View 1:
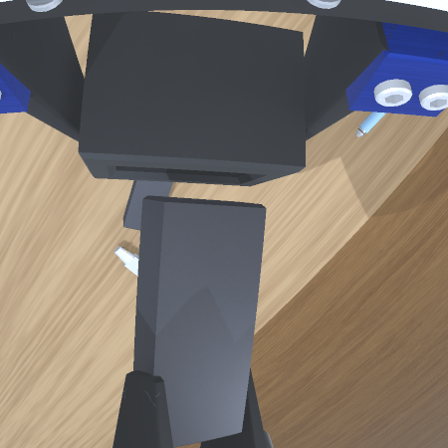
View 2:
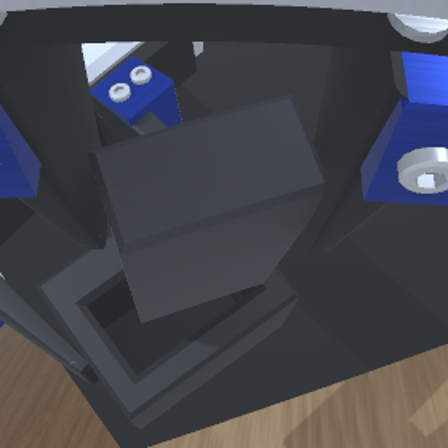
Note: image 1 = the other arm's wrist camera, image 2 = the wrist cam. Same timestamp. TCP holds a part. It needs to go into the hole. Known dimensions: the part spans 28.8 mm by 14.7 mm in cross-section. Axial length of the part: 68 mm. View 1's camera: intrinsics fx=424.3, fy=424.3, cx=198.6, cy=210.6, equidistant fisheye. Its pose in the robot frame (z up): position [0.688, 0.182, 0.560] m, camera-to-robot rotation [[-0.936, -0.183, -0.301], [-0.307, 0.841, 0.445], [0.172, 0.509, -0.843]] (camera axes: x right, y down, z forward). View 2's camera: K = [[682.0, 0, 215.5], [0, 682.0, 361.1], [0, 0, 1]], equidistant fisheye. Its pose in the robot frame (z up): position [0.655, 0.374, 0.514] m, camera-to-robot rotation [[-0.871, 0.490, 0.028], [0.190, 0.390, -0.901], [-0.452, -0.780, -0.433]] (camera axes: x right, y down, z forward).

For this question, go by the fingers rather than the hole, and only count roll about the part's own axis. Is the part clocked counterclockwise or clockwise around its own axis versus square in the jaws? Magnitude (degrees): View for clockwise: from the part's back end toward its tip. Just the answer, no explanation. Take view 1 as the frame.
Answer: Counterclockwise, 19.9°
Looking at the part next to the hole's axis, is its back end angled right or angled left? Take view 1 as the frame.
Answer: Left
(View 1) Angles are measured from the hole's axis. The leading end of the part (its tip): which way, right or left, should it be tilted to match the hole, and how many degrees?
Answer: Left, 2.3°
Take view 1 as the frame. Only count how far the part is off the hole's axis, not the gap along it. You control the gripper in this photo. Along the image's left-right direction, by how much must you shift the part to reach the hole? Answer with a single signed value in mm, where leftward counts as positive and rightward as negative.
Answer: +6.1 mm
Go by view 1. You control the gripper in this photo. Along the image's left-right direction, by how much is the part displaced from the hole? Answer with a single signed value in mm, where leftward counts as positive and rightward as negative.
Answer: -6.1 mm
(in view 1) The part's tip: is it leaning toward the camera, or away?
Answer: toward
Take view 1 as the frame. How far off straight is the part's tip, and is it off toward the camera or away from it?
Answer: 4.8°, toward the camera
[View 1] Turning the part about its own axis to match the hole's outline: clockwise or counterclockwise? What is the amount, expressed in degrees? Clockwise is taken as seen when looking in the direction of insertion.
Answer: Counterclockwise, 17.5°
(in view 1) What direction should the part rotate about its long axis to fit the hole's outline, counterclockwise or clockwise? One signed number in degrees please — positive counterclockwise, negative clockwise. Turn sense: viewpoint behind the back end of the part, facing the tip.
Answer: +17.5
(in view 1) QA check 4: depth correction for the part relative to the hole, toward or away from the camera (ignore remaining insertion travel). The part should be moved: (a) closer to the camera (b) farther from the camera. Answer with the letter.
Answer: a
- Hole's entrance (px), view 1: [182, 175]
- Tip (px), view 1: [205, 199]
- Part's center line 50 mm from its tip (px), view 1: [190, 379]
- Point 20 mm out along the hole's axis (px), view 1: [179, 253]
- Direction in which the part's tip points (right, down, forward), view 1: [0.08, -1.00, -0.04]
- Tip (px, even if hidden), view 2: [192, 272]
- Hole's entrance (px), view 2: [171, 295]
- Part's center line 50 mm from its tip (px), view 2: [203, 207]
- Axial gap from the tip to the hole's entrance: 5.9 mm
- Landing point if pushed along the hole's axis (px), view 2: [192, 280]
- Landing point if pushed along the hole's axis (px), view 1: [205, 177]
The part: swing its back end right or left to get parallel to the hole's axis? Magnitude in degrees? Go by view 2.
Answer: Left, 1.6°
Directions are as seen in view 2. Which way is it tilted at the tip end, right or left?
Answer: left
